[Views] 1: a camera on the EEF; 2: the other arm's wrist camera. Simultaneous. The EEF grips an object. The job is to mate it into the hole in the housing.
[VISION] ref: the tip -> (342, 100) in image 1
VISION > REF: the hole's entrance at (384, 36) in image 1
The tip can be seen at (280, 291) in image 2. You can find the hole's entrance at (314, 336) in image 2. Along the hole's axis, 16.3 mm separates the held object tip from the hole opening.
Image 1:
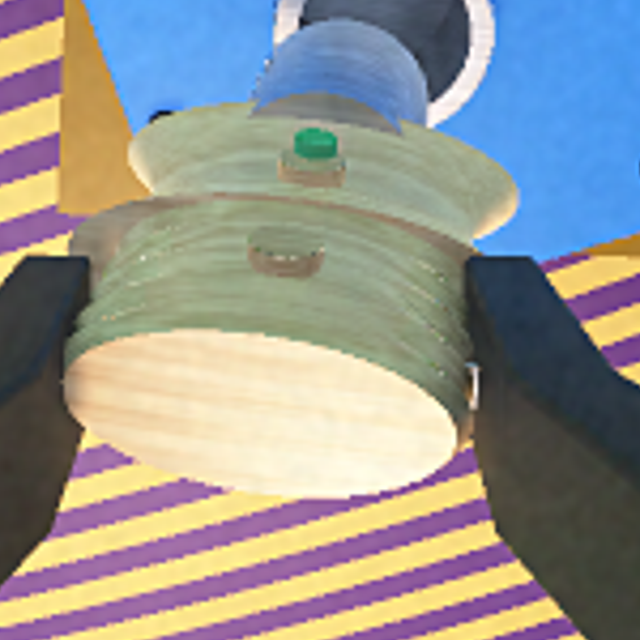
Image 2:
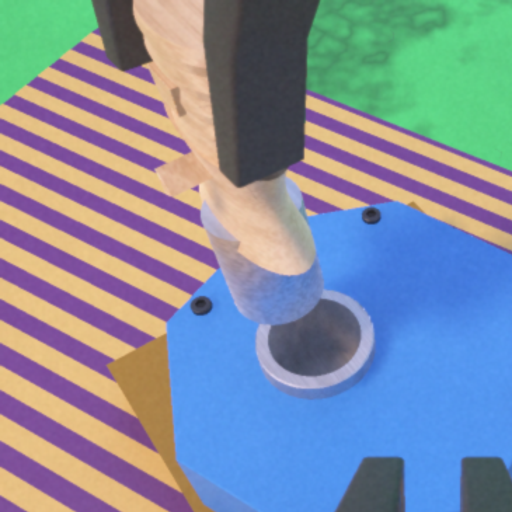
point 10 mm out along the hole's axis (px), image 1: (389, 58)
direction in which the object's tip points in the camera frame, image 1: [0.12, -0.29, 0.95]
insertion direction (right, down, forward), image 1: [0.00, -0.30, 0.95]
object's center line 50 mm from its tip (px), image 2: (224, 123)
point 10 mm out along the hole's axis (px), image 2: (310, 314)
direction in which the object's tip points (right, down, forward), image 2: [0.06, 0.62, 0.78]
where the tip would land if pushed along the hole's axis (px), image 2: (289, 328)
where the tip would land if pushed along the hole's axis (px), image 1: (339, 60)
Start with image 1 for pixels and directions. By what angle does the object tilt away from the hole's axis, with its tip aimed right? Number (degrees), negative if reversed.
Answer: 7
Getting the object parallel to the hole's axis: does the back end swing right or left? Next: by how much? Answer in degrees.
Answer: right, 7°
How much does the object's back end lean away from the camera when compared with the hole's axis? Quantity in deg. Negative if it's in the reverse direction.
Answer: -1
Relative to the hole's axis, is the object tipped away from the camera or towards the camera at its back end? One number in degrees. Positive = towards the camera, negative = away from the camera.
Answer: 1
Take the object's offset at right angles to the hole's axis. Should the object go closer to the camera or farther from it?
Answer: Closer
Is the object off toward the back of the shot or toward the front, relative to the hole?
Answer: Toward the back
